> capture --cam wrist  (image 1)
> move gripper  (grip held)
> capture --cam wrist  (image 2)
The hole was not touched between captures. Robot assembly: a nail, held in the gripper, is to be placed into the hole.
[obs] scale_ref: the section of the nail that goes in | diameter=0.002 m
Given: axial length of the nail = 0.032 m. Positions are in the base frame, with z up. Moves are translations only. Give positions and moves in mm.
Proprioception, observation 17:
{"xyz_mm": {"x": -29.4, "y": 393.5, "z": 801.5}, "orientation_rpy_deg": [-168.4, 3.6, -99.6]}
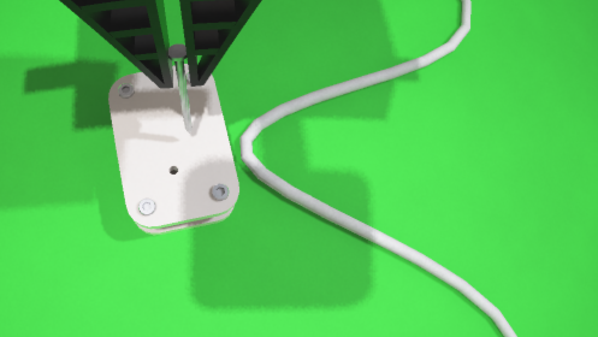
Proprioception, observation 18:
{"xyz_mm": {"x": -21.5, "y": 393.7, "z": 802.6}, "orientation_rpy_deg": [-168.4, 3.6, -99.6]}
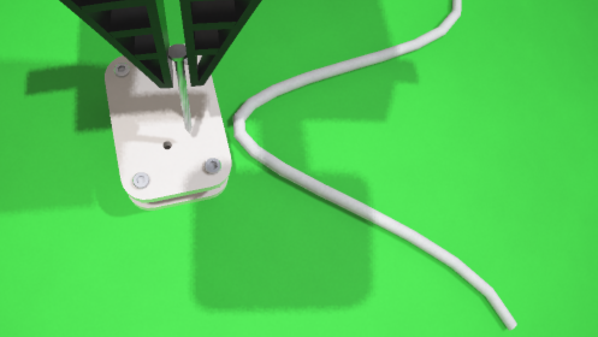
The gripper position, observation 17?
{"x": -29.4, "y": 393.5, "z": 801.5}
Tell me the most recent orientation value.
[-168.4, 3.6, -99.6]
